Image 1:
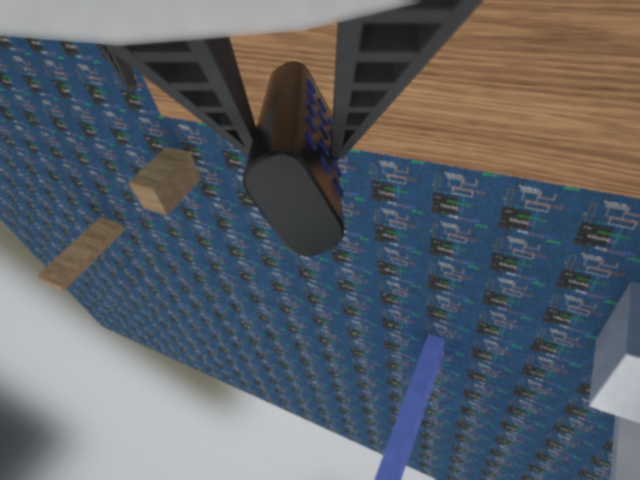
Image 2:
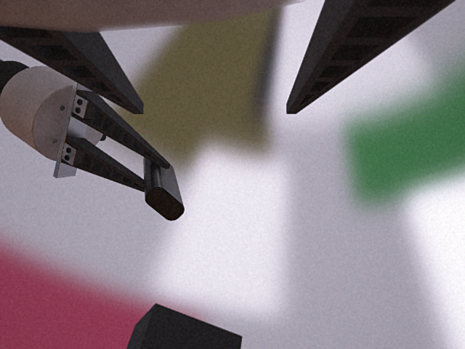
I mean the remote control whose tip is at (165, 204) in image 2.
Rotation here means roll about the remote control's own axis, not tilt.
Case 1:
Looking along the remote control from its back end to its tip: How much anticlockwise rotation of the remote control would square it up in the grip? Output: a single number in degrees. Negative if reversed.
-28
